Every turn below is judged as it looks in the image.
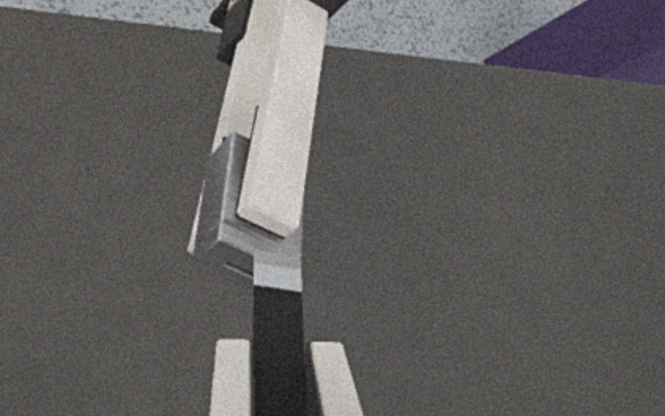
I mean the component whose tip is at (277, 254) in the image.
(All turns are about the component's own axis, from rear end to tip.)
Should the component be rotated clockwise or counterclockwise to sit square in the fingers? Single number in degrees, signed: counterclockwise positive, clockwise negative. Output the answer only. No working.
+11
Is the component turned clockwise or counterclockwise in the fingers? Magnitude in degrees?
Clockwise, 11°
